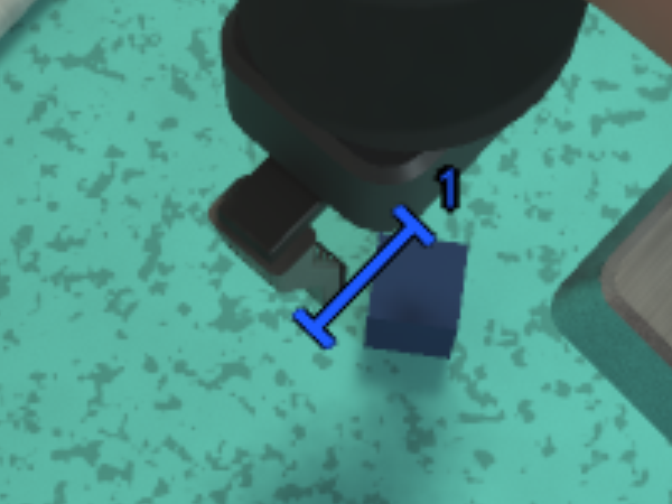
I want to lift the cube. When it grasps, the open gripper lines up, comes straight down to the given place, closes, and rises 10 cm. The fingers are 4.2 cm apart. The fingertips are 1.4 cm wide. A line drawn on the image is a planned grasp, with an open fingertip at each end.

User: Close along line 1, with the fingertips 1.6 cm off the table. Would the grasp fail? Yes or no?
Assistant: Yes
